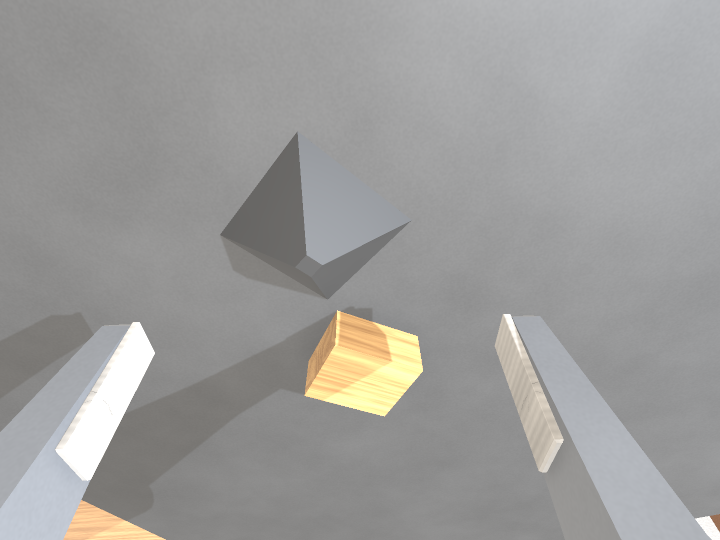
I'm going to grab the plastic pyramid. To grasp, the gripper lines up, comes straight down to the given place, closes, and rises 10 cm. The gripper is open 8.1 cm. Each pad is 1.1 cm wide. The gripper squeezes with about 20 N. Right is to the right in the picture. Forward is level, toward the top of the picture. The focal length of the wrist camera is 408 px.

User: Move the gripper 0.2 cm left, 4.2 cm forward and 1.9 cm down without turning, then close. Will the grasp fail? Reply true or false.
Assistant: true

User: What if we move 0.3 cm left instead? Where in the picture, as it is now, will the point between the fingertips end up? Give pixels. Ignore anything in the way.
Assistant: [310, 333]

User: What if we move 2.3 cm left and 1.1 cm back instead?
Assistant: [230, 364]

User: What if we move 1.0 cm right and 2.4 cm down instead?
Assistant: [363, 270]

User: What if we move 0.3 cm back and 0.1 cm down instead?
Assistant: [323, 338]

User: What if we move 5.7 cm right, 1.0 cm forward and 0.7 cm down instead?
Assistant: [571, 281]

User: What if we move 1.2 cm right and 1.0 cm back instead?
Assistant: [375, 362]

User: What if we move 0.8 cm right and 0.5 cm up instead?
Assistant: [357, 350]
